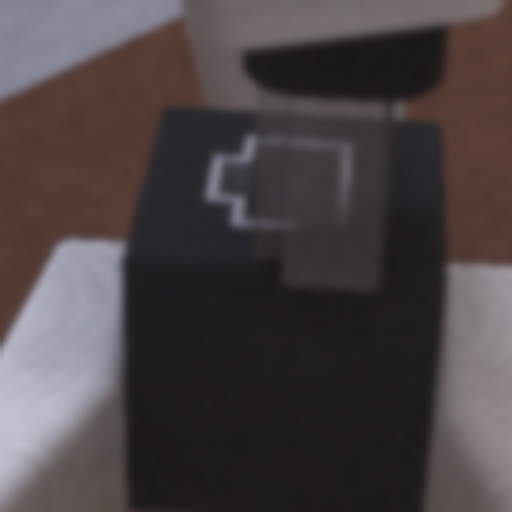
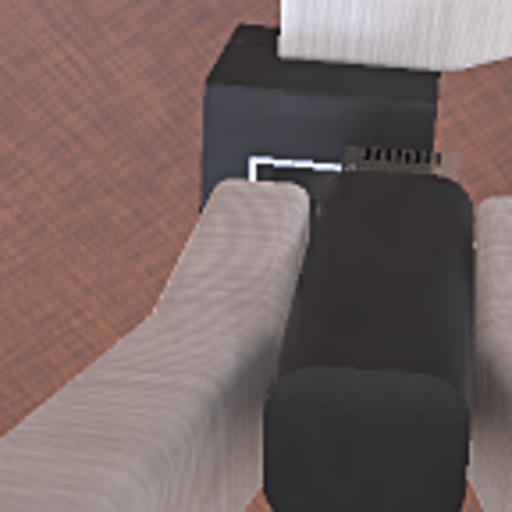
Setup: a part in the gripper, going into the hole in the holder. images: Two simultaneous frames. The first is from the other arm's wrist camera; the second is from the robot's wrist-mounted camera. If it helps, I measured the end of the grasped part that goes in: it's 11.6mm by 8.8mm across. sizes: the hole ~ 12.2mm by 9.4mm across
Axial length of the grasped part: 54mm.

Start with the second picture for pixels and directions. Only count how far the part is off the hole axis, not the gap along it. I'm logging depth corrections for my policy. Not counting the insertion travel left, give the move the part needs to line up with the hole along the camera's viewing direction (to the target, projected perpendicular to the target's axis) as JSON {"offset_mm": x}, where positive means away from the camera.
{"offset_mm": 4.3}
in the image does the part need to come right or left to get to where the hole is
left
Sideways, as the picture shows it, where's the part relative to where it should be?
Too far right
